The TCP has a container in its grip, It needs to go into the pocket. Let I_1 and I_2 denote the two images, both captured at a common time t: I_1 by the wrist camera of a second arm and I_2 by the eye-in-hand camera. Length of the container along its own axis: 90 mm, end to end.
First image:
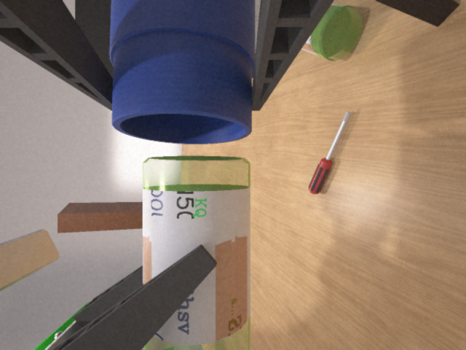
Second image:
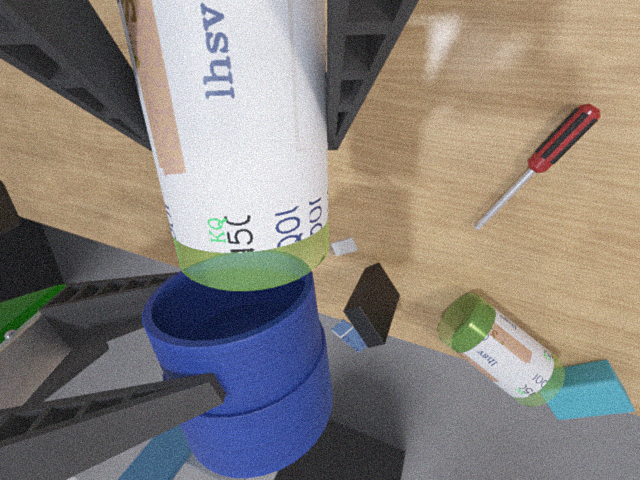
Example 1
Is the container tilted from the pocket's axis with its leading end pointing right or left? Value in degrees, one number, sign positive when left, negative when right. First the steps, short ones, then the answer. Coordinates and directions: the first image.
Leading end at (198, 158)
50 mm back along its center line: (198, 262)
If it were straight, that would be at (196, 265)
The difference has a component of 1.7 px right
At about 2.14 px/mm, that's 1.7 / 2.14 = 0.8 mm
Its rear end leans asin(0.8 / 50) = 1° that way, so its leading end points left
Final answer: 1

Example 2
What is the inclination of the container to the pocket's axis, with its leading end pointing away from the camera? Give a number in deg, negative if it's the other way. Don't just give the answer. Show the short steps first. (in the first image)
Leading end at (198, 158)
50 mm back along its center line: (198, 262)
If it were straight, that would be at (196, 265)
The difference has a component of 2.5 px away from the camera
At about 0.63 px/mm, that's 2.5 / 0.63 = 4.0 mm
Its rear end leans asin(4.0 / 50) = 5° that way, so its leading end points toward the camera
Final answer: -5

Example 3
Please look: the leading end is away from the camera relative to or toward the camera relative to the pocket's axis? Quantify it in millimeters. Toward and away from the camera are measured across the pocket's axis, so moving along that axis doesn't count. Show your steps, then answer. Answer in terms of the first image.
The first image: leading end at (198, 158), pocket at (185, 132)
The second image: leading end at (256, 253), pocket at (231, 287)
Let g be the gap along the axis, d the offset away from the first image's camera, and s the offset to the right in the first image
s ≈ 5.8 mm
In the first image it looks 12.1 mm out along the axis: 0.97 g + 0.23 d - 0.01 s = 12.1
In the second image it looks 11.2 mm across the axis (right is positive): 0.87 d + 0.5 s = 11.2
Solving: g = 10.3 mm, d = 9.5 mm
Final answer: away, 9.5 mm
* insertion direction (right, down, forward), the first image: [0.00, -1.00, 0.06]
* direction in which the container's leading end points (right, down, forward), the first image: [0.00, -1.00, -0.02]
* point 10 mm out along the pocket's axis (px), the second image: (224, 262)
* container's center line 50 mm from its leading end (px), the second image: (237, 96)
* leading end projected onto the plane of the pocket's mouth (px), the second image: (262, 278)
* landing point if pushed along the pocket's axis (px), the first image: (198, 137)
